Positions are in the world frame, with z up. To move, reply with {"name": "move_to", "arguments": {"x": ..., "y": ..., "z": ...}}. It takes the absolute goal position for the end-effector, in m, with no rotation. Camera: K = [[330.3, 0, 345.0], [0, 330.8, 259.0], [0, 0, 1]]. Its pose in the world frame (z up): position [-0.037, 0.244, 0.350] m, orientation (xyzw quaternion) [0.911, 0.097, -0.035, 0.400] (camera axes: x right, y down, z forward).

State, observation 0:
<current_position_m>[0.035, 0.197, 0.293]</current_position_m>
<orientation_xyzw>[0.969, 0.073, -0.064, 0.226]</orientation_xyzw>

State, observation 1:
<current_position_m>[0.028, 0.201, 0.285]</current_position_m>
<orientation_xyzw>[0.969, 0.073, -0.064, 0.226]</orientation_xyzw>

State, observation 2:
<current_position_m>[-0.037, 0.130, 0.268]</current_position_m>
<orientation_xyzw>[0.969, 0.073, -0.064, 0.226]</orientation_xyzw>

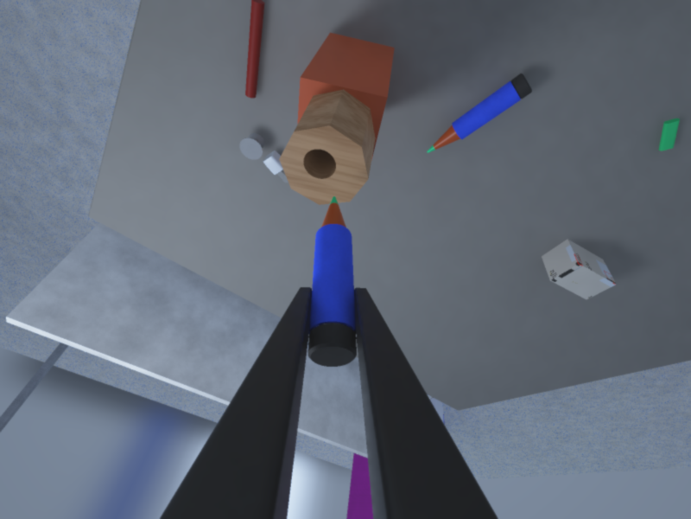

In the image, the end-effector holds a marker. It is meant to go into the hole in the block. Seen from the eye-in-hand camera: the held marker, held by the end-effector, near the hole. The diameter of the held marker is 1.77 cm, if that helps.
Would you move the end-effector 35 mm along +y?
{"name": "move_to", "arguments": {"x": -0.037, "y": 0.165, "z": 0.268}}
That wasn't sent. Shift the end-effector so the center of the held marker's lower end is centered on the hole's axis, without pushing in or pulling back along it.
{"name": "move_to", "arguments": {"x": -0.049, "y": 0.141, "z": 0.268}}
